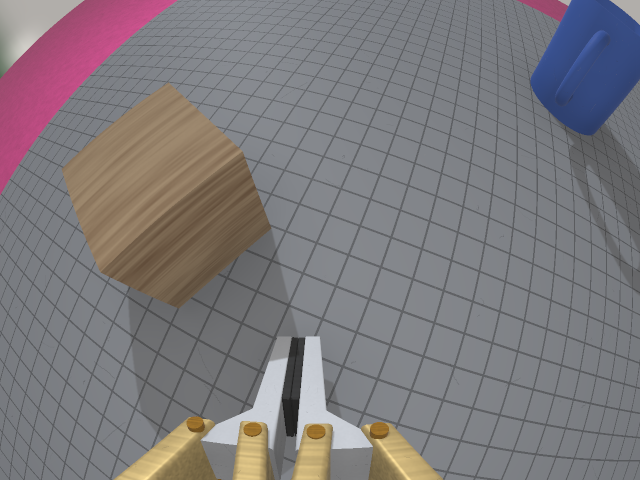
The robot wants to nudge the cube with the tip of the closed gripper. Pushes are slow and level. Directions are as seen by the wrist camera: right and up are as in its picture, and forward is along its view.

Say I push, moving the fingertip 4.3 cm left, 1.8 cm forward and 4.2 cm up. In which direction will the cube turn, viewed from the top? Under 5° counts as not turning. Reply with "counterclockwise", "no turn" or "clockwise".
no turn

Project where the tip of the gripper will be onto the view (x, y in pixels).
[206, 248]
